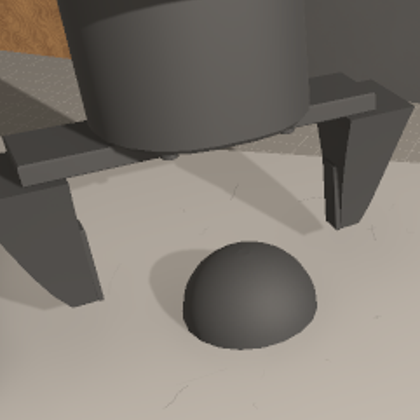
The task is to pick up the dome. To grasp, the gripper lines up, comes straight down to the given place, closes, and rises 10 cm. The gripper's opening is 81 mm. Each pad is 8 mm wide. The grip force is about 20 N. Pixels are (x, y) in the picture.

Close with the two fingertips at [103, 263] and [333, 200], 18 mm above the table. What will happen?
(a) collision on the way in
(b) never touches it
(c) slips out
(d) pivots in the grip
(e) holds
b
